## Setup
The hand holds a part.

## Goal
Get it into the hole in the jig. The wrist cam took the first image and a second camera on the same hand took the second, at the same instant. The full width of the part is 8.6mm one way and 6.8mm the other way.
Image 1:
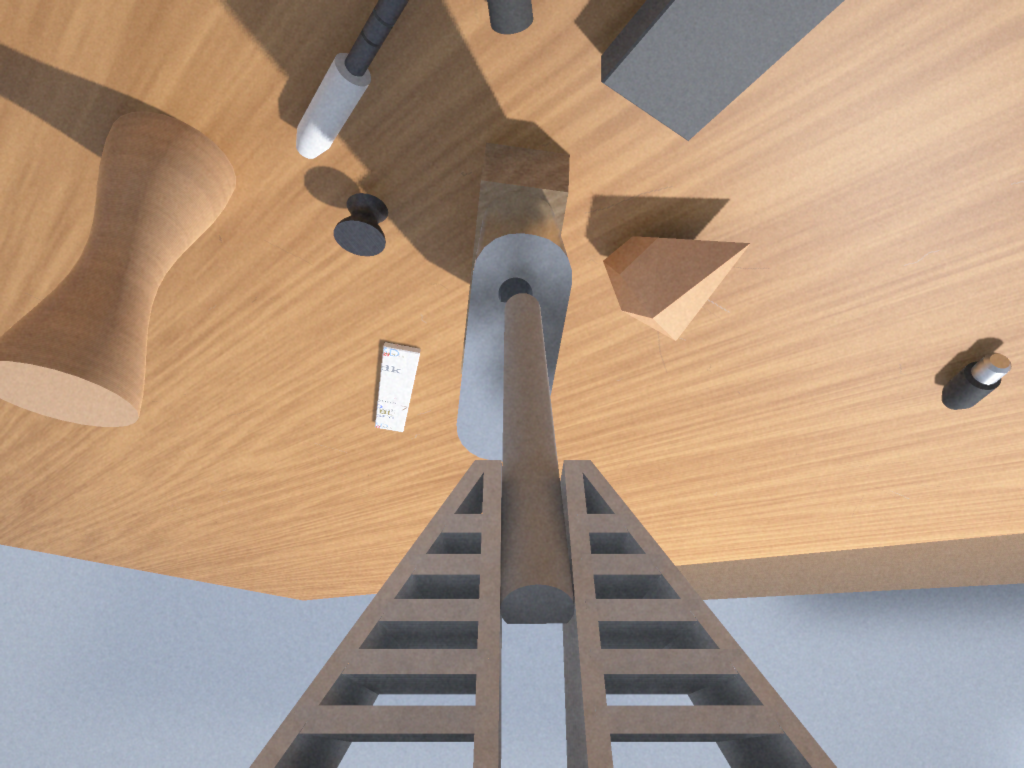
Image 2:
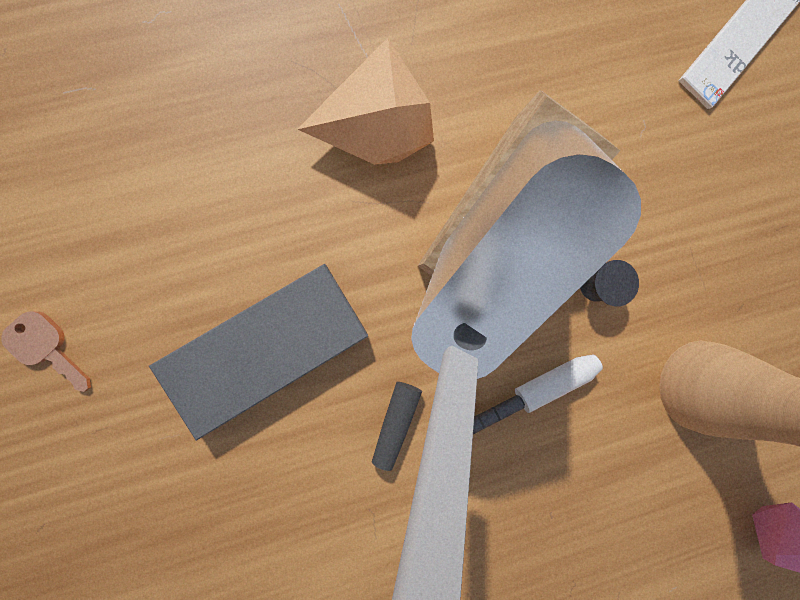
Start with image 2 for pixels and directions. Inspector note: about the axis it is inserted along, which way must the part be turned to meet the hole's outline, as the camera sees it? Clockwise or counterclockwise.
clockwise

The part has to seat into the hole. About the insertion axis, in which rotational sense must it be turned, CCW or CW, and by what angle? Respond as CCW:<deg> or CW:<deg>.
CW:7.6

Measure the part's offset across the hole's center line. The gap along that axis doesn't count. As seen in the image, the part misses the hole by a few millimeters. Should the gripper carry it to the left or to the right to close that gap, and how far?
To the right, 1 mm

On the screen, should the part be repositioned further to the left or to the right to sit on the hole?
It should be repositioned further to the right.

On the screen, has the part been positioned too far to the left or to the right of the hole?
It has been positioned too far to the left.

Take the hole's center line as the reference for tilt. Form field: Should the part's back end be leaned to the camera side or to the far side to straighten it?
The back end should be leaned 2.9° to the far side.
